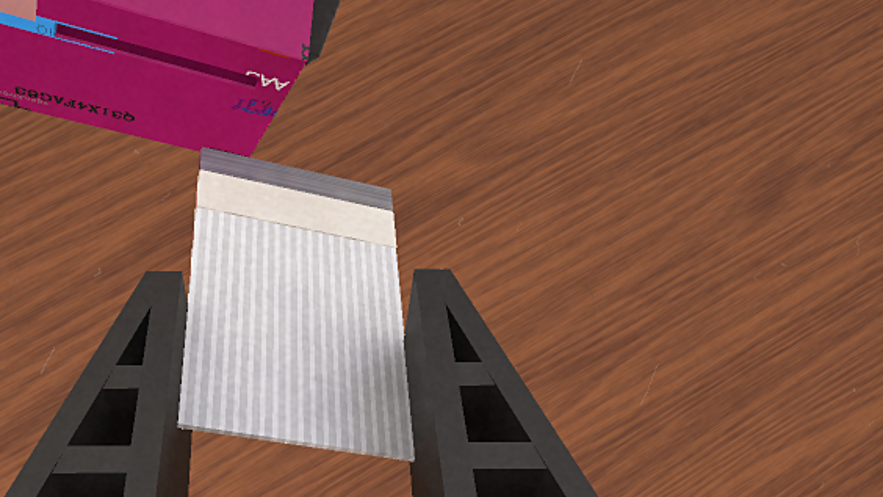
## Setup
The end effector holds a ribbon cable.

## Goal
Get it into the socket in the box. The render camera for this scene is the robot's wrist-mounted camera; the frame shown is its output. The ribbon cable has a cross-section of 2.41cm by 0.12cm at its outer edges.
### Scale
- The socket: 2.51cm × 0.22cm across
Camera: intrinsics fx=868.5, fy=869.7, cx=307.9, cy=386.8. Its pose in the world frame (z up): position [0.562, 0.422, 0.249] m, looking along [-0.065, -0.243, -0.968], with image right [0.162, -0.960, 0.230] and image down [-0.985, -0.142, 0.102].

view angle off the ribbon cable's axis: 41°
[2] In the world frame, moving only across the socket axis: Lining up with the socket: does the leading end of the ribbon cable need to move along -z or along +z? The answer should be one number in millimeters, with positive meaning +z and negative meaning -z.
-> -2.5
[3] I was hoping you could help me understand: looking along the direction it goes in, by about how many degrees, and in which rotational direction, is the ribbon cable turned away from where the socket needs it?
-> 3° counterclockwise
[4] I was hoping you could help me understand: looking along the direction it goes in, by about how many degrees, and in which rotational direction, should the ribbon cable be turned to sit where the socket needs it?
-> 3° clockwise
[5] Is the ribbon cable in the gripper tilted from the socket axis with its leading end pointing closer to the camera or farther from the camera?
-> farther
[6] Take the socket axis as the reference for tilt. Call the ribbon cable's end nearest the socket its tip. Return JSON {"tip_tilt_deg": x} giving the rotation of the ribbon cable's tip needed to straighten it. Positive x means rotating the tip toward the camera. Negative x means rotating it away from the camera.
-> {"tip_tilt_deg": 22}
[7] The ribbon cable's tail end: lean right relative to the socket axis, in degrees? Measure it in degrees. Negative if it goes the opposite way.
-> 2
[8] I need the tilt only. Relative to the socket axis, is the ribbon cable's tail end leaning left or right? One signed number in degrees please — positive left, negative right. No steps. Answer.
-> -2
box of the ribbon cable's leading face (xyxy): [200, 146, 390, 196]
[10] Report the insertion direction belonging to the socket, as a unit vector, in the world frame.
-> [0.95, 0.00, -0.31]
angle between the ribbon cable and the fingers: 0°
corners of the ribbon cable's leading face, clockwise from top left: (202, 146), (390, 189), (387, 196), (200, 154)
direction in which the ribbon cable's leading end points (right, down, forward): [-0.01, -0.82, 0.57]
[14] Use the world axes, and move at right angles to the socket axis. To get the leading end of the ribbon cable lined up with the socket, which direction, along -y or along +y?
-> +y
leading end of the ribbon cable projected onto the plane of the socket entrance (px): (306, 80)
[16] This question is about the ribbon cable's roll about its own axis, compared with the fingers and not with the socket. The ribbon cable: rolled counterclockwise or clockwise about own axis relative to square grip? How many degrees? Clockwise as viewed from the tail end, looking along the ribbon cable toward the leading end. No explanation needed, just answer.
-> 16° clockwise
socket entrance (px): (160, 58)
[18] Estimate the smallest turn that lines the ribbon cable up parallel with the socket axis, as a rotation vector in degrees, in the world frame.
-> [0, -22, 1]
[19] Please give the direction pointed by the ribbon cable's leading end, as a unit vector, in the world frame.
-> [0.77, -0.01, -0.64]
